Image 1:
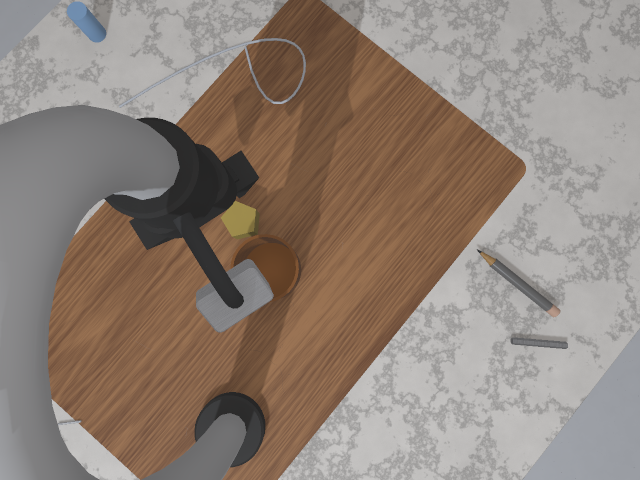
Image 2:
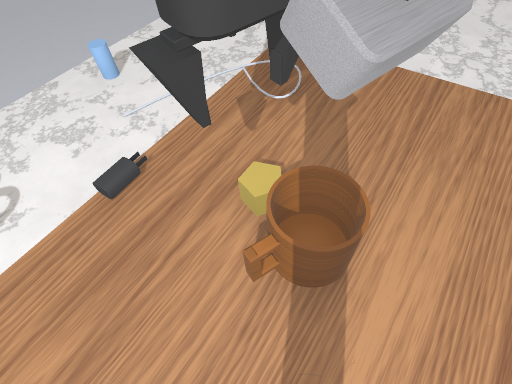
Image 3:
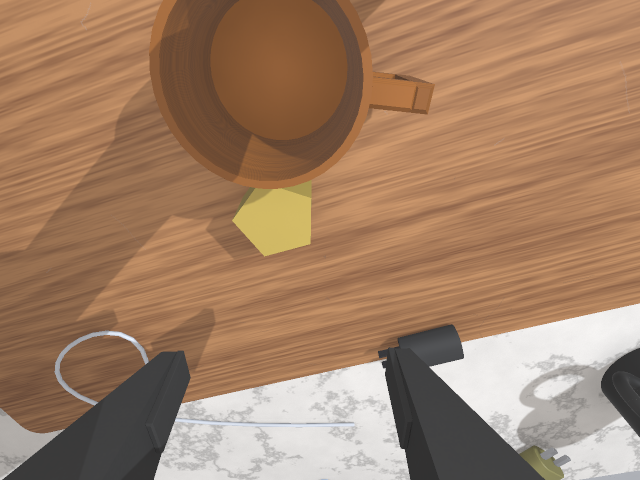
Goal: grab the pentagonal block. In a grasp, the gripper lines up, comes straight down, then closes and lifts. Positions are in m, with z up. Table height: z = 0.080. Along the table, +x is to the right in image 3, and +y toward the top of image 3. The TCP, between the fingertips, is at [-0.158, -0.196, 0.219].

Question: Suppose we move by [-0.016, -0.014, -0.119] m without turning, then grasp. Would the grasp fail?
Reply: No

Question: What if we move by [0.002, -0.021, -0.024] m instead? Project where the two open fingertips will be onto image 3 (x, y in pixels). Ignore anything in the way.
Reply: [220, 354] and [376, 352]

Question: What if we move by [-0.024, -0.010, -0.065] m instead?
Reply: [183, 276] and [313, 274]

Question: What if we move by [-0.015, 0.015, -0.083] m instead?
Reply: [204, 216] and [331, 214]

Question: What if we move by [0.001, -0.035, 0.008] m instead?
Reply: [202, 451] and [385, 448]

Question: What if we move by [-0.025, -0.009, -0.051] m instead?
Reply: [170, 291] and [311, 289]

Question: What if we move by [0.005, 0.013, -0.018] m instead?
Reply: [211, 296] and [394, 294]

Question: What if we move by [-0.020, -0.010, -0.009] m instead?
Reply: [143, 362] and [323, 360]

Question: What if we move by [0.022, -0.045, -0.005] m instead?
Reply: [266, 434] and [427, 431]
